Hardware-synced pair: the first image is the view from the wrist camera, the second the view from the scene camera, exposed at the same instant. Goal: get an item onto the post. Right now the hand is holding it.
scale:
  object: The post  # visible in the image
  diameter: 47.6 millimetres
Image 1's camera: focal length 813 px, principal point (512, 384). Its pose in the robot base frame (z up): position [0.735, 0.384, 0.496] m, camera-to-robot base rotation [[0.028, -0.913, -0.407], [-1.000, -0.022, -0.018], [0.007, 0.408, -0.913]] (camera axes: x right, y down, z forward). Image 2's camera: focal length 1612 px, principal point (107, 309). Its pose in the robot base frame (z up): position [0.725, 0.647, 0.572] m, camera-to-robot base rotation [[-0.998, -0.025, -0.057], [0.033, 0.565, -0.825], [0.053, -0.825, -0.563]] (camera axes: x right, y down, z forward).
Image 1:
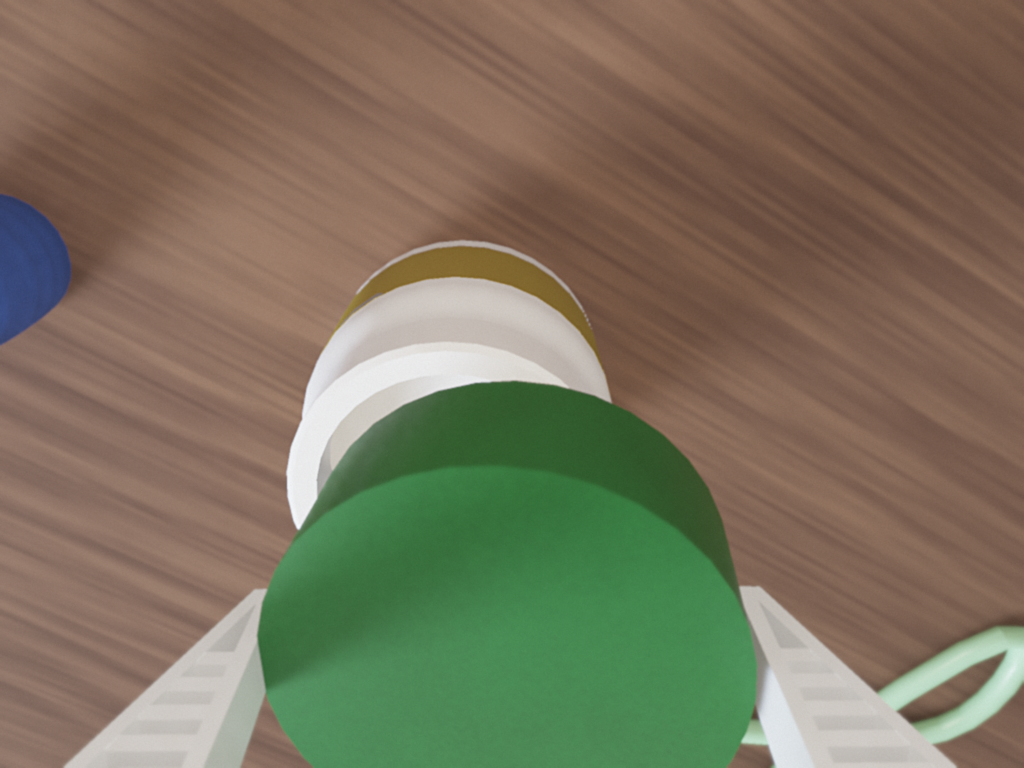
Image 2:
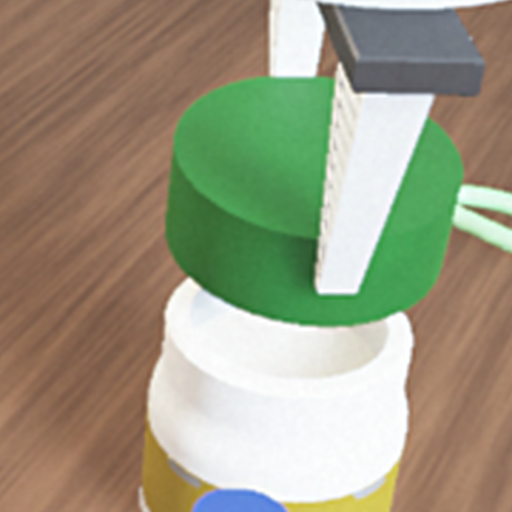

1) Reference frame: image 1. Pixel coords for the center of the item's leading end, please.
(516, 567)
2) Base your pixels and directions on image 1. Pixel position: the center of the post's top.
(451, 498)
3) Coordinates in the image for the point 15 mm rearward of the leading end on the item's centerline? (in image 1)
(505, 648)
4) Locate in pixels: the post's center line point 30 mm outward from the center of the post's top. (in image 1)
(435, 643)
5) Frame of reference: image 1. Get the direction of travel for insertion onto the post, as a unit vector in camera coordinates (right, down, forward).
[-0.01, -0.41, 0.91]
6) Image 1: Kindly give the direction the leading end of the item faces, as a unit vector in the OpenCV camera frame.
[0.09, -0.41, 0.91]
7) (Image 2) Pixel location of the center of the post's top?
(289, 319)
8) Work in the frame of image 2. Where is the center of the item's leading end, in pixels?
(302, 238)
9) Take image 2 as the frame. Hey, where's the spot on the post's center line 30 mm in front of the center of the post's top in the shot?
(307, 186)
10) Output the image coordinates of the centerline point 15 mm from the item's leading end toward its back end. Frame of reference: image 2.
(313, 175)
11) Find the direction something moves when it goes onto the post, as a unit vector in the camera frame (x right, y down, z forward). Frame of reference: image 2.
[-0.05, 0.82, 0.56]
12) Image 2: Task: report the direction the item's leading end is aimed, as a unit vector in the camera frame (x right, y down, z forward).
[-0.06, 0.77, 0.64]
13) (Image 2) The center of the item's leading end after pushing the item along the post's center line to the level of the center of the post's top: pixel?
(294, 293)
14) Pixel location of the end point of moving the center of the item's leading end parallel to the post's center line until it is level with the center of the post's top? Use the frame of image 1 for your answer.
(515, 513)
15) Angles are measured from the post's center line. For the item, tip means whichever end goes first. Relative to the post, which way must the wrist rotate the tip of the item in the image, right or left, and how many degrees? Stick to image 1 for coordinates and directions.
Left, 6 degrees
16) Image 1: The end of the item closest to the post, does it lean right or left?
It leans right.
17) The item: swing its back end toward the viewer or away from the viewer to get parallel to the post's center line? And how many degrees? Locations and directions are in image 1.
toward, 1°
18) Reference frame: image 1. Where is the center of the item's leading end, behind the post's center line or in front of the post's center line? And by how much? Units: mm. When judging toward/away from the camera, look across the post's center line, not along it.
behind, 2.2 mm
